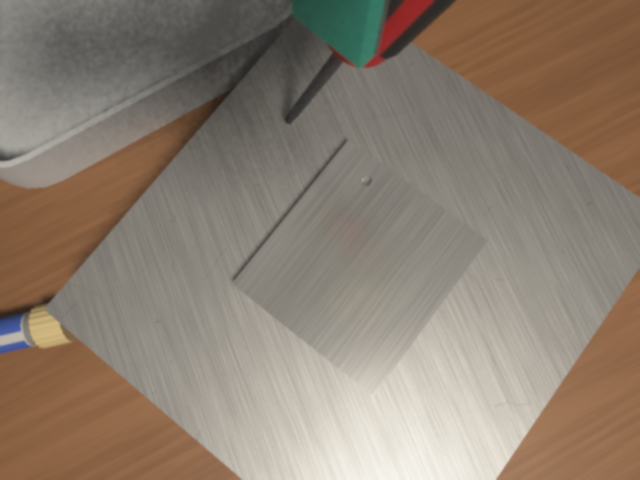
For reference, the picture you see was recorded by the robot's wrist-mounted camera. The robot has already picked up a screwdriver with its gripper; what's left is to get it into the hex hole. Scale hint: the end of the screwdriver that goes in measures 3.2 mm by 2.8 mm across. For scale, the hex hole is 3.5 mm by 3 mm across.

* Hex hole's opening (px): (366, 180)
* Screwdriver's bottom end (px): (288, 120)
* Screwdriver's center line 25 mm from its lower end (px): (303, 101)
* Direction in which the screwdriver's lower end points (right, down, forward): [-0.23, 0.01, 0.97]
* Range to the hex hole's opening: 18.3 cm
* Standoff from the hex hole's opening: 2.0 mm
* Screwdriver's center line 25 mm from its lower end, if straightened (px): (282, 85)
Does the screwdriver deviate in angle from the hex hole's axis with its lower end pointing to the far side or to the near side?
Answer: Far side
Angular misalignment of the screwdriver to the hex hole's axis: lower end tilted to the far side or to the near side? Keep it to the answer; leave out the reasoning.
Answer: Far side
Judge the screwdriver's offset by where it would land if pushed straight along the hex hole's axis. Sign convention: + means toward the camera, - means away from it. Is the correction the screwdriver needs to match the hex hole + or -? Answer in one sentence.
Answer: The correction is +.
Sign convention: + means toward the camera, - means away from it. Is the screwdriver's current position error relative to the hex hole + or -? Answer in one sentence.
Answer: The error is -.
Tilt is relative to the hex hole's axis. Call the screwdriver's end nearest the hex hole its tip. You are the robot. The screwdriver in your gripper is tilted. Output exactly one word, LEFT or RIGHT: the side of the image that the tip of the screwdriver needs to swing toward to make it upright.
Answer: RIGHT
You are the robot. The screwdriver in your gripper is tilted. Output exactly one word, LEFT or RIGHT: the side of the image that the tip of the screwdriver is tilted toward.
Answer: LEFT
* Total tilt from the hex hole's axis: 17.8°
